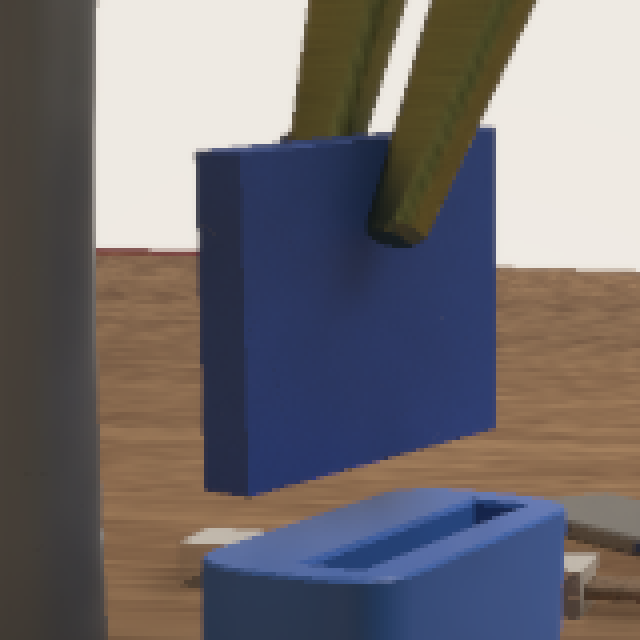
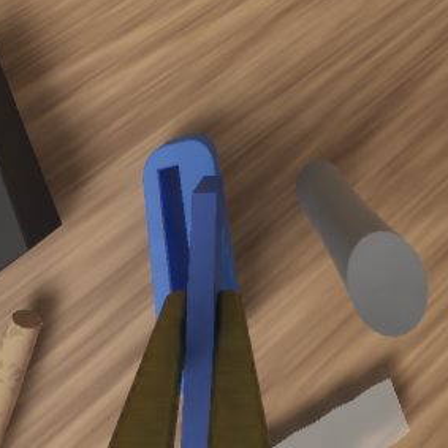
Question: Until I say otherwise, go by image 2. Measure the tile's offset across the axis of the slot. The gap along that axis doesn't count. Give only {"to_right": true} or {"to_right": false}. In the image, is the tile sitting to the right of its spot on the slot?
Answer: {"to_right": true}
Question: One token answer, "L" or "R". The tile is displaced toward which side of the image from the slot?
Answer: R
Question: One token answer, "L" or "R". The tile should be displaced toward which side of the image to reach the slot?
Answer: L
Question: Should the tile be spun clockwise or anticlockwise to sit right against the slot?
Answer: anticlockwise
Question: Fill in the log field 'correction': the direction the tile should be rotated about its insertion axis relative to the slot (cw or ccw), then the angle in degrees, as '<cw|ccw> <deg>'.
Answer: ccw 12
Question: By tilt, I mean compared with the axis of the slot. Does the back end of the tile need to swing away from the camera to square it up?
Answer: Yes
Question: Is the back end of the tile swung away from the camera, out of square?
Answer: No
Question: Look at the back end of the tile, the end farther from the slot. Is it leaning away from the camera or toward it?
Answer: Toward it
